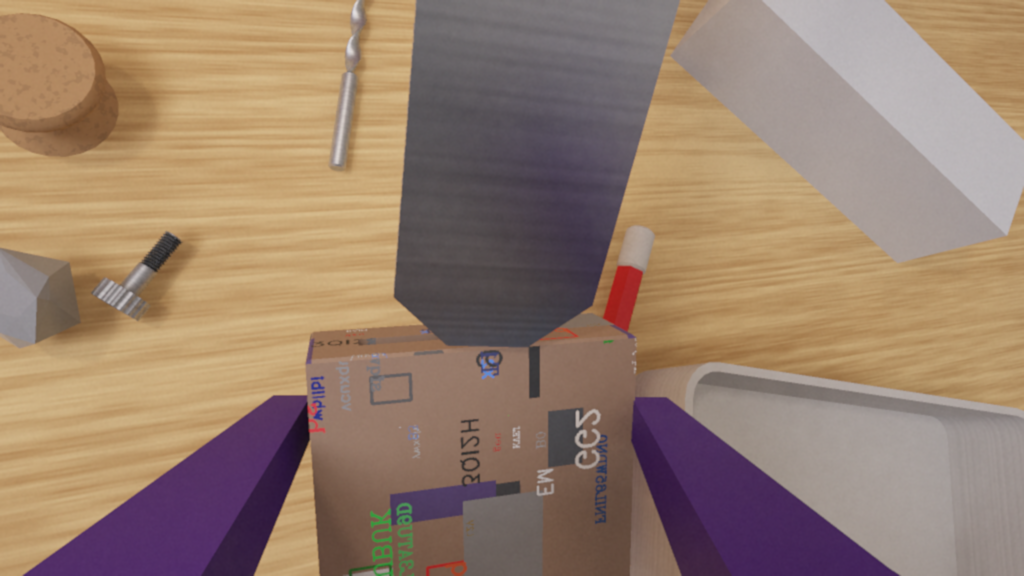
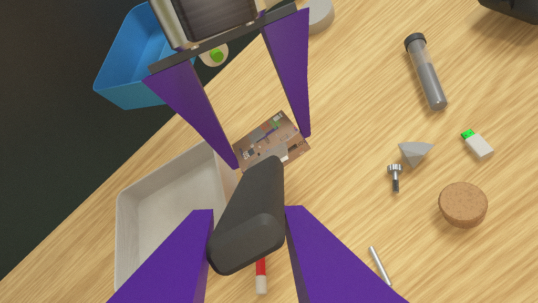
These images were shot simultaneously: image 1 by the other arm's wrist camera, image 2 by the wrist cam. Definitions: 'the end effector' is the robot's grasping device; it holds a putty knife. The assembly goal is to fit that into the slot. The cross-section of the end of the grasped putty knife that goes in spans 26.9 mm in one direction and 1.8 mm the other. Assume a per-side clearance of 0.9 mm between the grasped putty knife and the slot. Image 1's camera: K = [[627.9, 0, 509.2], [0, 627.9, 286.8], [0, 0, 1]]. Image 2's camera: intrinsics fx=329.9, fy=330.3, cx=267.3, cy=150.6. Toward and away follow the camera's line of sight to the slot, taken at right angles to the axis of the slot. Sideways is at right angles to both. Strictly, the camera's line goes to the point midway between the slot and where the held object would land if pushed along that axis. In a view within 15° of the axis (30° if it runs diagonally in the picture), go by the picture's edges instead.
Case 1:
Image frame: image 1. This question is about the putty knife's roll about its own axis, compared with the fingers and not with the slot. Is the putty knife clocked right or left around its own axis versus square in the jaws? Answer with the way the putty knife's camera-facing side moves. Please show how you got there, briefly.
Across its tip, its midline runs from [446, 343] to [526, 345]
Square in the fingers, that would run from [450, 331] to [525, 358]
So it's rolled about 30° right
=> Right

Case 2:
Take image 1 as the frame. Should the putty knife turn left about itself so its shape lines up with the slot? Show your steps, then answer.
Across its tip, its midline runs from [446, 343] to [526, 345]
Matched to the slot, that would run from [446, 345] to [525, 343]
So it's rolled about 4° left
=> No

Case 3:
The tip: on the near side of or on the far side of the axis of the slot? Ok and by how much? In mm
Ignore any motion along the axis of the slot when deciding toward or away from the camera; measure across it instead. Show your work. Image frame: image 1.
Image 1: tip at [487, 344], slot at [454, 335]
Image 2: tip at [268, 150], slot at [279, 157]
Let g be the gap along the axis, d the offset away from image 1's camera, and s the offset to the right in image 1
s ≈ 4.8 mm
In image 1 it looks -1.4 mm out along the axis: 0.97 g + 0.25 d - 0.01 s = -1.4
In image 2 it looks -7.4 mm out along the axis: 0.54 g + 0.84 d - 0.09 s = -7.4
Solving: g = 0.9 mm, d = -8.9 mm
=> Near side, 8.9 mm

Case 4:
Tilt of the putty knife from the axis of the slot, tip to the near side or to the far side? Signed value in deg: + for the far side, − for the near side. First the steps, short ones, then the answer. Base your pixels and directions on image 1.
If it were straight, the putty knife would be seen about 75° from end-on
It's seen about 52° from end-on
Its rear end leans 75 - 52 = 23° to the near side, so its tip points to the far side
=> 23

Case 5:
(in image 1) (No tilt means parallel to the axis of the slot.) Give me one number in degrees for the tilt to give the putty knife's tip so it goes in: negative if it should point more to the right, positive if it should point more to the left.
-8°

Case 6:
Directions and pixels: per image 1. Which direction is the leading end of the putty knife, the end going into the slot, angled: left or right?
left

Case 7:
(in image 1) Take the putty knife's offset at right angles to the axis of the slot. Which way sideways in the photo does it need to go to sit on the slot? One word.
left

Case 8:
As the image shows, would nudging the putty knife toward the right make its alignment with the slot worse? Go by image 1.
Yes
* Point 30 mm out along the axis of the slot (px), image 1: [449, 134]
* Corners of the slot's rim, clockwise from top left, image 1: [357, 339], [539, 326], [546, 331], [358, 345]
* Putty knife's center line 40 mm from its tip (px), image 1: [541, 49]
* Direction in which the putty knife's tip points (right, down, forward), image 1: [-0.16, 0.83, 0.53]
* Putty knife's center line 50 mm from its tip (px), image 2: [264, 165]
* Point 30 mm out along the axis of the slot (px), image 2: [293, 180]
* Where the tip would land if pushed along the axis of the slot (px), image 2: [268, 150]
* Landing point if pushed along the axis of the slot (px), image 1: [487, 350]

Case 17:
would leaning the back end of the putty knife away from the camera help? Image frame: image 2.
yes

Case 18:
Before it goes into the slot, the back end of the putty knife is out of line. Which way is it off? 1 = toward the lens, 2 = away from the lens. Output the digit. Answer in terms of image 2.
1
